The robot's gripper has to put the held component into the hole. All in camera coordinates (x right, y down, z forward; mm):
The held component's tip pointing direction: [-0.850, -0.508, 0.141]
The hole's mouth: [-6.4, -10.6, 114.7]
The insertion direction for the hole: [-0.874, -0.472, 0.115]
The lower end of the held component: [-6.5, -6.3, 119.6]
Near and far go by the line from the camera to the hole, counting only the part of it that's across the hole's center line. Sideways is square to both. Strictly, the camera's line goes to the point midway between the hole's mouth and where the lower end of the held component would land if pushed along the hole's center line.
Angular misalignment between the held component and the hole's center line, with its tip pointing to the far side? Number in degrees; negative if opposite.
+2
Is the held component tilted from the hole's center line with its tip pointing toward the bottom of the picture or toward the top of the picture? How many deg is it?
Up, 2°
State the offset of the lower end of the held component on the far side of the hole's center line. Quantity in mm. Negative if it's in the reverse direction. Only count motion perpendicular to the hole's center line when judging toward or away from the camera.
+4.9
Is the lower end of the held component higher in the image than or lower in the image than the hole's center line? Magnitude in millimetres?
Lower, 4.1 mm
